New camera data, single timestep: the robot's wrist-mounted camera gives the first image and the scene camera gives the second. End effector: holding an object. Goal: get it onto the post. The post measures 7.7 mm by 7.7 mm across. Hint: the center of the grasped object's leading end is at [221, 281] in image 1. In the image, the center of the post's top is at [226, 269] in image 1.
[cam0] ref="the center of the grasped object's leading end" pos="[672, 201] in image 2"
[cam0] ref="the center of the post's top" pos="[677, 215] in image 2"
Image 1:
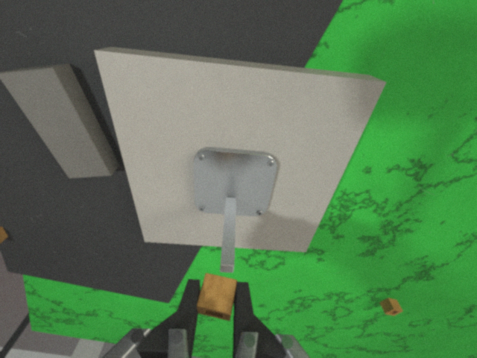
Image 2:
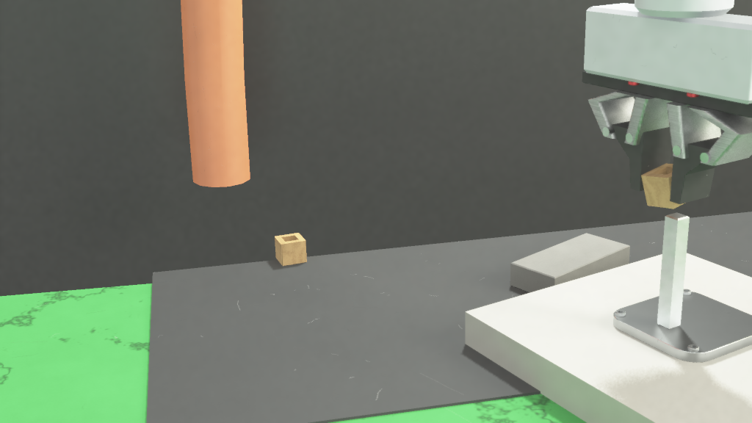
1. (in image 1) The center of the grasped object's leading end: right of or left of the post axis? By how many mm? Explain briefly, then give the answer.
Leading end at [221, 281], post at [226, 269]
Gap along the axis ≈ 6.5 mm
Pushed straight on, it lands at [222, 270]
Its miss has a component of 4.8 px left
Scale that way ≈ 1.8 px/mm
Offset = 4.8 / 1.8 = 2.7 mm
Answer: left, 2.7 mm
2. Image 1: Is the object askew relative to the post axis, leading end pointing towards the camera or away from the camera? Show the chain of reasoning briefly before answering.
Leading end at [221, 281]
10 mm back along its center line: [216, 302]
If it were straight, that would be at [219, 301]
The difference has a component of 1.6 px away from the camera
At about 0.92 px/mm, that's 1.6 / 0.92 = 1.7 mm
Its rear end leans asin(1.7 / 10) = 10° that way, so its leading end points towards the camera
Answer: towards
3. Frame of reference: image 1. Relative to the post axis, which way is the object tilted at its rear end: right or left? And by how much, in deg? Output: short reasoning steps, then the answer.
Leading end at [221, 281]
10 mm back along its center line: [216, 302]
If it were straight, that would be at [219, 301]
The difference has a component of 3.4 px left
At about 2.01 px/mm, that's 3.4 / 2.01 = 1.7 mm
Its rear end leans asin(1.7 / 10) = 10° that way, so its leading end points right
Answer: left, 10°
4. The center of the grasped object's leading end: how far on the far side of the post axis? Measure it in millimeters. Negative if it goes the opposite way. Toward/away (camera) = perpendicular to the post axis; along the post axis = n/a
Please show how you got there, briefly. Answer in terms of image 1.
Image 1: leading end at [221, 281], post at [226, 269]
Image 2: leading end at [672, 201], post at [677, 215]
Let g be the gap along the axis, d the offset away from image 1's camera, and s the offset to the right in image 1
s ≈ -2.7 mm
In image 1 it looks 6.0 mm out along the axis: 0.86 g + 0.51 d + 0.01 s = 6.0
In image 2 it looks 6.5 mm out along the axis: 0.95 g - 0.24 d - 0.2 s = 6.5
Solving: g = 6.5 mm, d = 0.9 mm
Answer: 0.9
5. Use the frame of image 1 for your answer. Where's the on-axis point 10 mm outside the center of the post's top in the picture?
[225, 287]
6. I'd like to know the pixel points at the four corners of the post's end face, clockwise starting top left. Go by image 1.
[221, 265], [233, 266], [232, 272], [221, 272]
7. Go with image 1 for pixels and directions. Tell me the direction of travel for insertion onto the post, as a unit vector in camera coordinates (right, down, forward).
[0.01, -0.59, 0.80]
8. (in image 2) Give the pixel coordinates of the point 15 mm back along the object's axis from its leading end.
[666, 170]
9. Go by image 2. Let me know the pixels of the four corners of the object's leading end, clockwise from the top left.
[646, 205], [671, 193], [698, 196], [673, 209]
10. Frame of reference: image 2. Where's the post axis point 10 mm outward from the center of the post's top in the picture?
[679, 194]
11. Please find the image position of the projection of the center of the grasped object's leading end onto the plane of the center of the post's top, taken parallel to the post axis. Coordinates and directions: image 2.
[671, 214]
